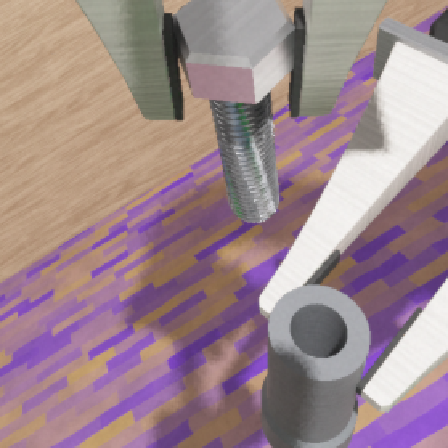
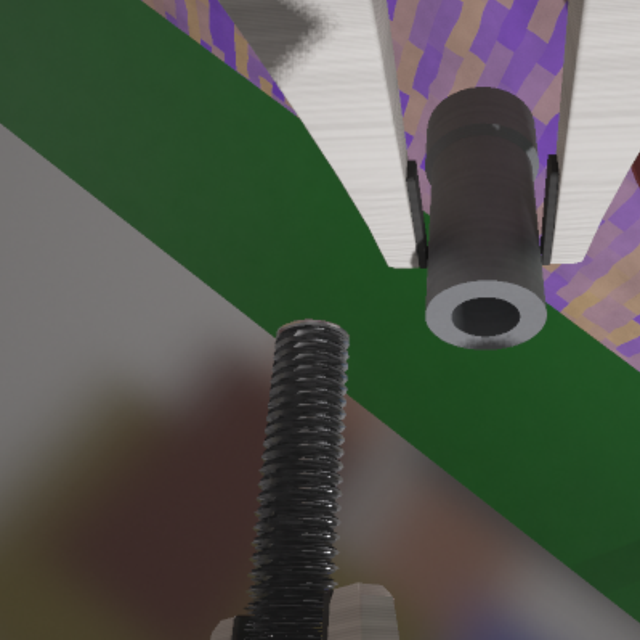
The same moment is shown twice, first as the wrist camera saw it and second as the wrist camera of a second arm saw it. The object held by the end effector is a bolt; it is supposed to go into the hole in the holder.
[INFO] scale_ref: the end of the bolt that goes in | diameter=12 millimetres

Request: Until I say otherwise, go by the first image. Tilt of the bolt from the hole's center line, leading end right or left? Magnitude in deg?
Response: right, 3°
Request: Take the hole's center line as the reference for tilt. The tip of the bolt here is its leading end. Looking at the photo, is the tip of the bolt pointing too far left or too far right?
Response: It's pointing too far right.
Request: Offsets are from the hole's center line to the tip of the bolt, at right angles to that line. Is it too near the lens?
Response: No
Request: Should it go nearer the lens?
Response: Yes
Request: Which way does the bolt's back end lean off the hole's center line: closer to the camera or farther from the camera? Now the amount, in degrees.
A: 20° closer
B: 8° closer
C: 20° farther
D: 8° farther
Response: B
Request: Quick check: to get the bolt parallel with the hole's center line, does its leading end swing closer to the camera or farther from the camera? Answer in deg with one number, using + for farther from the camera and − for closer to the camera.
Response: -8
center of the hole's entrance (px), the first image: (318, 330)
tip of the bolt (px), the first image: (254, 201)
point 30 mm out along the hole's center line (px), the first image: (328, 255)
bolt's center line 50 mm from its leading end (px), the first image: (236, 65)
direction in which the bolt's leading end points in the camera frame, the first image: [0.16, 0.61, 0.77]
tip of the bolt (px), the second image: (313, 334)
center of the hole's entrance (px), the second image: (485, 317)
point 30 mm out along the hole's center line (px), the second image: (490, 483)
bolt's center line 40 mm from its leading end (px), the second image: (289, 619)
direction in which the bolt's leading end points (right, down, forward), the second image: [-0.01, -0.84, 0.54]
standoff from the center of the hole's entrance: 10 mm
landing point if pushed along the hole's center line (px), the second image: (322, 283)
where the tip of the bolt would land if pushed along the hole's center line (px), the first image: (254, 226)
